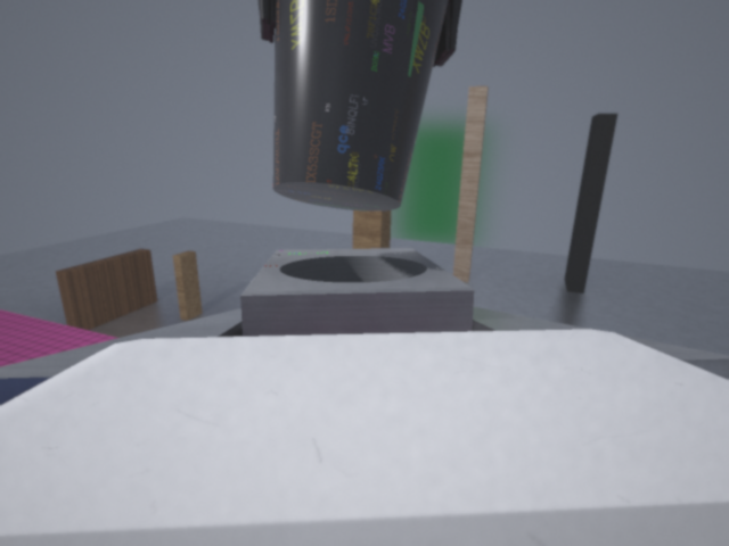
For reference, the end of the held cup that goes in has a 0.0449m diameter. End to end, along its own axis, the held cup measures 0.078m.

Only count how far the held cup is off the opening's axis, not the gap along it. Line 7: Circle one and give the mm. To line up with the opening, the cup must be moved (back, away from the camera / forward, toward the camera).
Forward, toward the camera, 7.7 mm
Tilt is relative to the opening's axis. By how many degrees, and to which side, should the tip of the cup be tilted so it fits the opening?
7.4° to the right
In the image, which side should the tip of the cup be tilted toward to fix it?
Right
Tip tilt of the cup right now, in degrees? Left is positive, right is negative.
+7.4°
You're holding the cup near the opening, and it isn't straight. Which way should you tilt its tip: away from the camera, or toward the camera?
away
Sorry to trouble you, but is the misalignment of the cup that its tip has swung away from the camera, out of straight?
No
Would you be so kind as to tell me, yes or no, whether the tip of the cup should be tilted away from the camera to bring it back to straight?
Yes
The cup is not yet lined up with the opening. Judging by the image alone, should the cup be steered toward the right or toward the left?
Toward the right
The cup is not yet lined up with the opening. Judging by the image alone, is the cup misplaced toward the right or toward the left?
Toward the left
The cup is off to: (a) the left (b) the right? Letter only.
a
